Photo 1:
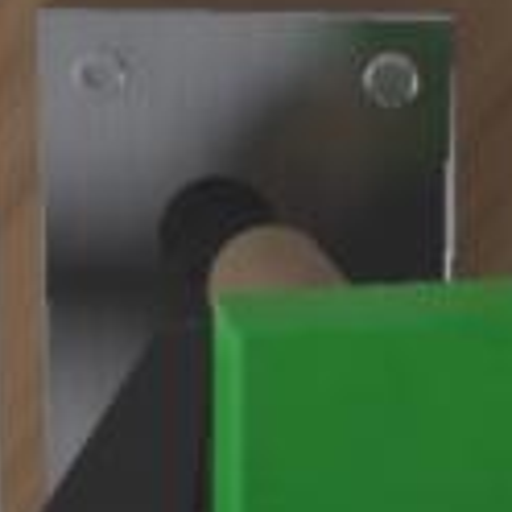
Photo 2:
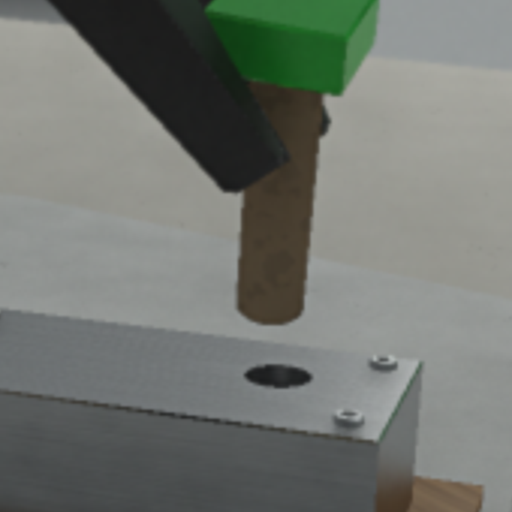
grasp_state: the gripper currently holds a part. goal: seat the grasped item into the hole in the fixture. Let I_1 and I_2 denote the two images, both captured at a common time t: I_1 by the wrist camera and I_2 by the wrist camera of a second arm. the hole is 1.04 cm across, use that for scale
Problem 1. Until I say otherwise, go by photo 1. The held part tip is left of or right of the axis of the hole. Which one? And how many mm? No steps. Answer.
5 mm right

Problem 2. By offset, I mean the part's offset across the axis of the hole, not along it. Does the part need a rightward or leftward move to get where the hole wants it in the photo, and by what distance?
Leftward, 5 mm

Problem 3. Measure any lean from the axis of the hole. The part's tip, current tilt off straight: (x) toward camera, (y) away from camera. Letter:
y

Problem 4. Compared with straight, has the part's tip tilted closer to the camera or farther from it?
Farther from the camera.

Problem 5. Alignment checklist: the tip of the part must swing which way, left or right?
right

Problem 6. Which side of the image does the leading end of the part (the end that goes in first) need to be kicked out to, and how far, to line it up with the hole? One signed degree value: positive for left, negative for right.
-12°
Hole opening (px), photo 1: [218, 232]
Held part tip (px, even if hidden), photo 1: [268, 284]
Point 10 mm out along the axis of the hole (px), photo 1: [204, 270]
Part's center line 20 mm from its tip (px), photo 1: [314, 353]
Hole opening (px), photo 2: [278, 376]
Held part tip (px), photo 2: [269, 309]
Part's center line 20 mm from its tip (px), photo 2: [279, 184]
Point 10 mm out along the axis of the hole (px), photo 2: [281, 312]
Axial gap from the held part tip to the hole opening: 12 mm
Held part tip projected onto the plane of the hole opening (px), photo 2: [266, 387]
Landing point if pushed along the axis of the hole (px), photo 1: [280, 237]

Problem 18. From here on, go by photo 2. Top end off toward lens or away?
toward

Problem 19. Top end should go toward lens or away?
away

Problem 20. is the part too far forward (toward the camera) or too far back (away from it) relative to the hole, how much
too far forward, 5 mm

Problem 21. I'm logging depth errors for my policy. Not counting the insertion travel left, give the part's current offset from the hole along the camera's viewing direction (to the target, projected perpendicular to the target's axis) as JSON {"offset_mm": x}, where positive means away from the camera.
{"offset_mm": -5}
